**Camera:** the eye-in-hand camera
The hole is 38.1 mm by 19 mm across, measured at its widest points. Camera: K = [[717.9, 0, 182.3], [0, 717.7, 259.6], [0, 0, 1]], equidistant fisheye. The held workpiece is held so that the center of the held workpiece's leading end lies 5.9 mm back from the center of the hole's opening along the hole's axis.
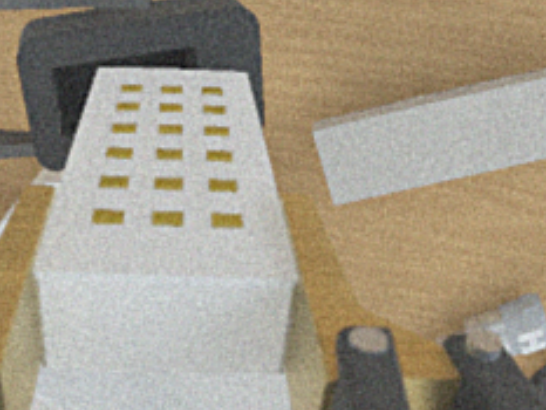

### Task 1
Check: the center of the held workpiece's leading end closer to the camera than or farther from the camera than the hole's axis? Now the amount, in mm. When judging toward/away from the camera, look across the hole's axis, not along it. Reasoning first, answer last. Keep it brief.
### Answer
Tip at (171, 101), hole at (127, 91)
Gap along the axis ≈ 5.9 mm
Pushed straight in, it lands at (168, 94)
Its miss has a component of 17.3 px farther from the camera
Scale that way ≈ 3.53 px/mm
Offset = 17.3 / 3.53 = 4.9 mm
Answer: farther, 4.9 mm

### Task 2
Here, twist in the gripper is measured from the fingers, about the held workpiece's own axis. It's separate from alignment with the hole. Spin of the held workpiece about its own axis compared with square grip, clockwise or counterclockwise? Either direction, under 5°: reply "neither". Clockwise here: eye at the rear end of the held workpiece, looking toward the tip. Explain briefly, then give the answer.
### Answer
Across its tip, its midline runs from (102, 99) to (240, 104)
Square in the fingers, that would run from (102, 99) to (240, 104)
So it's rolled about 0°
Answer: neither

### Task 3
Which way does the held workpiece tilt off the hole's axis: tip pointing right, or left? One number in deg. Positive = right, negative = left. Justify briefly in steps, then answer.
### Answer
Tip at (171, 101)
50 mm back along its center line: (168, 191)
If it were straight, that would be at (210, 186)
The difference has a component of 40.8 px left
At about 5.11 px/mm, that's 40.8 / 5.11 = 8.0 mm
Its rear end leans asin(8.0 / 50) = 9° that way, so its tip points right
Answer: 9

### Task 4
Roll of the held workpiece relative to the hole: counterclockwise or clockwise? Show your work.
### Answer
Across its tip, its midline runs from (102, 99) to (240, 104)
Matched to the hole, that would run from (103, 108) to (240, 95)
So it's rolled about 8° clockwise
Answer: clockwise

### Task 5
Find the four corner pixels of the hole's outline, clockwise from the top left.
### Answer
(49, 68), (195, 46), (201, 113), (61, 135)

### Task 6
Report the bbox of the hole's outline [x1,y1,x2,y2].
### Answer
[49, 46, 201, 135]

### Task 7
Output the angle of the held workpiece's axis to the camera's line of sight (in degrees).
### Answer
20°

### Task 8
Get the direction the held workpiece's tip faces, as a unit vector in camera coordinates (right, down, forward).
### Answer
[0.00, -0.55, 0.84]
